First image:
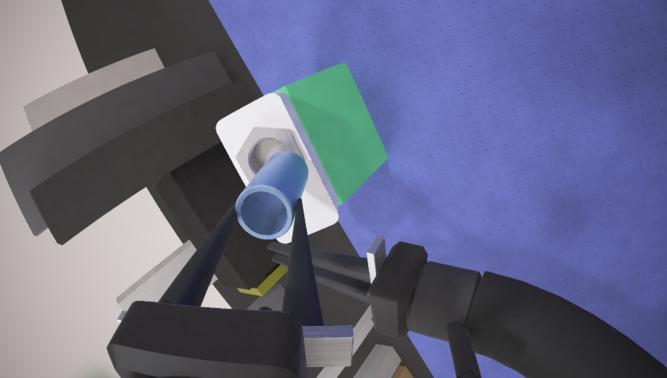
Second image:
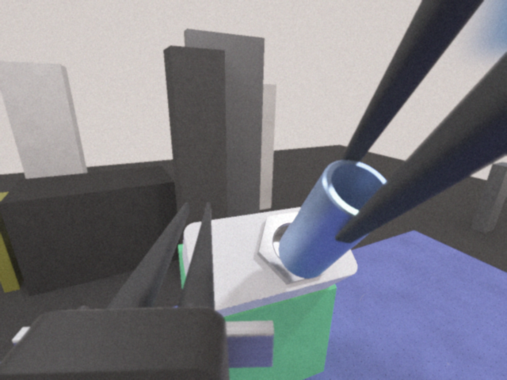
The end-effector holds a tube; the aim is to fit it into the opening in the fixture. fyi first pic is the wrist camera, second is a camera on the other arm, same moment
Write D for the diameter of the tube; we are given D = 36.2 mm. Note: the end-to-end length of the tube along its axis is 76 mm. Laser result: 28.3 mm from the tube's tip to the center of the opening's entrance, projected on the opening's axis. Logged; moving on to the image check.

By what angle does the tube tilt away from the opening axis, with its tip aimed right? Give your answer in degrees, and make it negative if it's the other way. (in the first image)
3
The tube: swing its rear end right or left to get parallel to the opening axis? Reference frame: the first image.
right
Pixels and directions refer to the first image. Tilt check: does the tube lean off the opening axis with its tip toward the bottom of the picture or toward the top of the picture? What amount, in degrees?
up, 2°
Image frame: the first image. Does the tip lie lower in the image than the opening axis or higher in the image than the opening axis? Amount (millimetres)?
lower, 4.2 mm
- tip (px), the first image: (286, 172)
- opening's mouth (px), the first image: (269, 159)
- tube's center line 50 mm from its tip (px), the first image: (273, 196)
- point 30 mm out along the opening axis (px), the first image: (262, 168)
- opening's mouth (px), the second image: (295, 244)
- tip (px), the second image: (303, 252)
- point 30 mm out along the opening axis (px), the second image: (310, 228)
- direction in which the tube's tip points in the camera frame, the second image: [-0.21, 0.57, 0.79]
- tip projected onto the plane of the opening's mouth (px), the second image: (289, 265)
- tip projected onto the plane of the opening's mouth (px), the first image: (290, 163)
